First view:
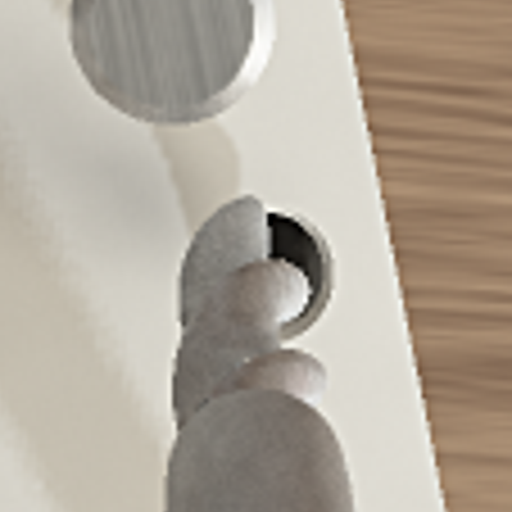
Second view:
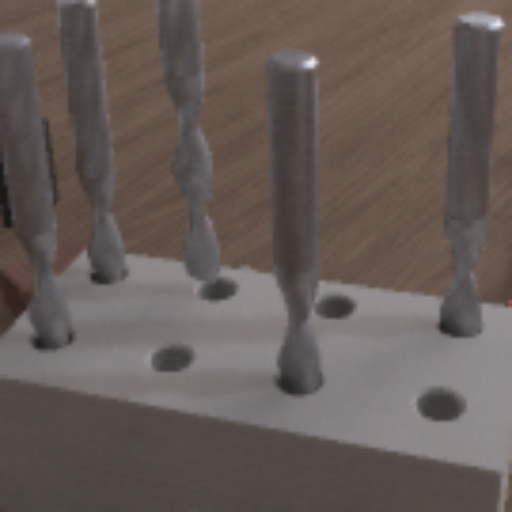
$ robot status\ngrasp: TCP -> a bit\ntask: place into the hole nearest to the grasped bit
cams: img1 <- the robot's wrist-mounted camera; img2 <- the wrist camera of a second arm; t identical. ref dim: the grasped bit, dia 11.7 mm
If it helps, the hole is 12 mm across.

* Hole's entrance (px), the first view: (263, 274)
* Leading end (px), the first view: (241, 255)
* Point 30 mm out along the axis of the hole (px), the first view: (272, 363)
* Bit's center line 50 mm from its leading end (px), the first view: (251, 403)
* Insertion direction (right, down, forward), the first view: [-0.03, 0.01, 1.00]
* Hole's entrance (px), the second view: (216, 288)
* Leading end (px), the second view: (202, 276)
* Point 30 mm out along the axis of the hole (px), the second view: (210, 203)
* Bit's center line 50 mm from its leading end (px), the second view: (188, 125)
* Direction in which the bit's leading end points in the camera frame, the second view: [0.07, 0.90, 0.43]
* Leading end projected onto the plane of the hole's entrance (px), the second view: (203, 290)
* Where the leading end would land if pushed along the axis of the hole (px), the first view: (240, 243)
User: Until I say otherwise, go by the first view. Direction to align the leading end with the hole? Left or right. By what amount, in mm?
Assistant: Right, 2.3 mm
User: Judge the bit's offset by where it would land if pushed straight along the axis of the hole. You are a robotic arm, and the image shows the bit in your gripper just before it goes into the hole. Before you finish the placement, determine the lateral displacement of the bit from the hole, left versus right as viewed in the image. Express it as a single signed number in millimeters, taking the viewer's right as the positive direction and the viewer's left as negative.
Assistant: -2.3 mm
